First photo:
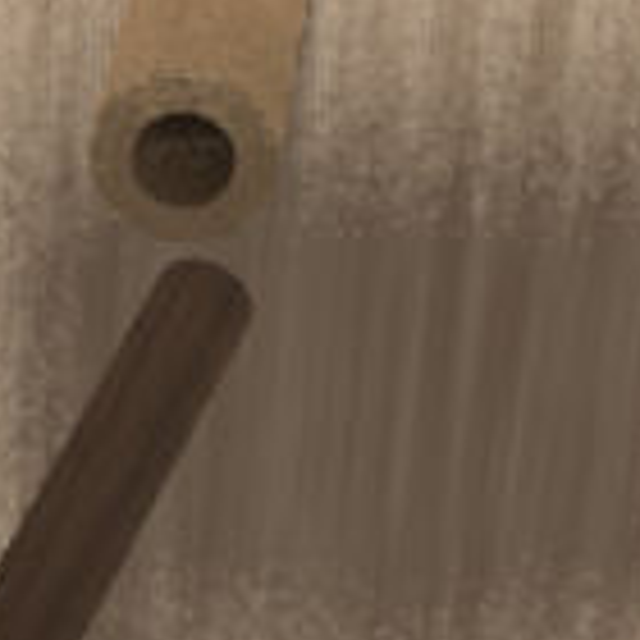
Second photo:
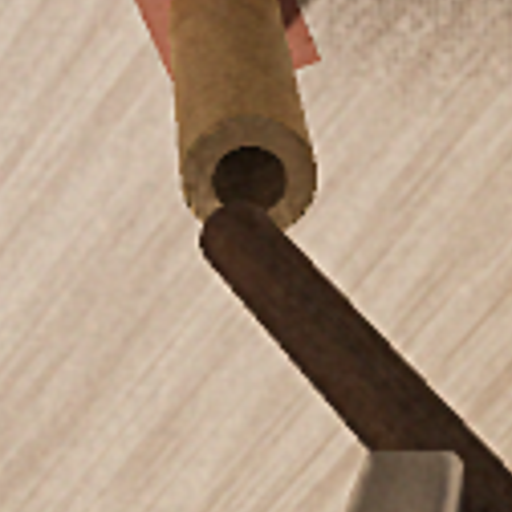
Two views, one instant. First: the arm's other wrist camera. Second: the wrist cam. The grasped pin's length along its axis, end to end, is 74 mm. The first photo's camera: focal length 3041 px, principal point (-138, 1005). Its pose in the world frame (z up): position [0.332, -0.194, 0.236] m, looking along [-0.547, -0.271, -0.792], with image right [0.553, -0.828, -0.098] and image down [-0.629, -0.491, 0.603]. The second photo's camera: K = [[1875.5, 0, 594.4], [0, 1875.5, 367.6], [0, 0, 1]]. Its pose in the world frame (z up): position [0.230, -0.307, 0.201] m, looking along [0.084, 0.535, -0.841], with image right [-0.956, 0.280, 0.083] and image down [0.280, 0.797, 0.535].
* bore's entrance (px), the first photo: (183, 160)
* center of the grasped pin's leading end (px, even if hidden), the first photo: (207, 294)
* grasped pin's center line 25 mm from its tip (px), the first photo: (56, 571)
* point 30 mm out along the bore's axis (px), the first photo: (130, 413)
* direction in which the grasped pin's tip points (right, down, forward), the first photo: [0.40, -0.75, 0.52]
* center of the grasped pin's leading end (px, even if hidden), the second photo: (233, 233)
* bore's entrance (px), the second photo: (249, 180)
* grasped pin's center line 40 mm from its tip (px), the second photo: (443, 467)
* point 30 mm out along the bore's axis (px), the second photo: (274, 336)
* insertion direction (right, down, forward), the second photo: [-0.22, -0.49, 0.84]
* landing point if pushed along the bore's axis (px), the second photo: (223, 159)
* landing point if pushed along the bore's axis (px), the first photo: (230, 169)
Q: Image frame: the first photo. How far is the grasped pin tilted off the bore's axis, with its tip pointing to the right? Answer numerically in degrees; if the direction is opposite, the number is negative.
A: 13
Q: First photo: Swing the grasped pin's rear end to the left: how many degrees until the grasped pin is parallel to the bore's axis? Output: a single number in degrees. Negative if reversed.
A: -13
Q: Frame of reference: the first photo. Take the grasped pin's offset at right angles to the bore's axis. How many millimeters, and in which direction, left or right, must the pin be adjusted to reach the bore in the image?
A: 3.1 mm, left
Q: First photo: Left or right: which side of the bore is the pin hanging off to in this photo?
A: right
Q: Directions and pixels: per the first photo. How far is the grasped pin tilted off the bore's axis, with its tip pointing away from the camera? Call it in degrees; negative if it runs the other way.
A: -12
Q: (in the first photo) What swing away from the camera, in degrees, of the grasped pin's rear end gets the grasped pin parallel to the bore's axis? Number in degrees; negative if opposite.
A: -12
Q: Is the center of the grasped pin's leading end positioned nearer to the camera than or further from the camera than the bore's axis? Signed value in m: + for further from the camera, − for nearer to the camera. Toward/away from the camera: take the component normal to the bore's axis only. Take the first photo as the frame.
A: 0.0000
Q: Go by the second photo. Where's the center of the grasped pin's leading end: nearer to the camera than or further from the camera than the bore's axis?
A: nearer
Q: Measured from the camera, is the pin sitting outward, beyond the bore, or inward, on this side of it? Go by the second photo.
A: Inward
